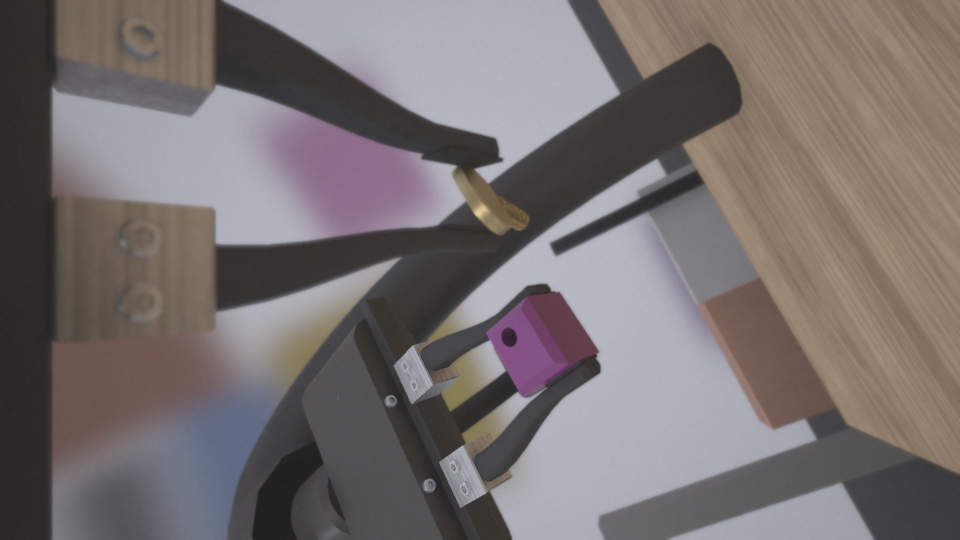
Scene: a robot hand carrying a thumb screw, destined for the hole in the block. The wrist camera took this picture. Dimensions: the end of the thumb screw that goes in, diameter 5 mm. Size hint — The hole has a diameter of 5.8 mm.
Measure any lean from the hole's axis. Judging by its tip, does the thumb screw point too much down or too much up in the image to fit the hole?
down

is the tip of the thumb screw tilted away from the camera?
yes

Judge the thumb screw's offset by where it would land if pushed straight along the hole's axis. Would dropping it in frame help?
Yes

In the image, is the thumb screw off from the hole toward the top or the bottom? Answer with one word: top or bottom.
top

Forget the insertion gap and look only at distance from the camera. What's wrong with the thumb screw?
Too close to the camera.
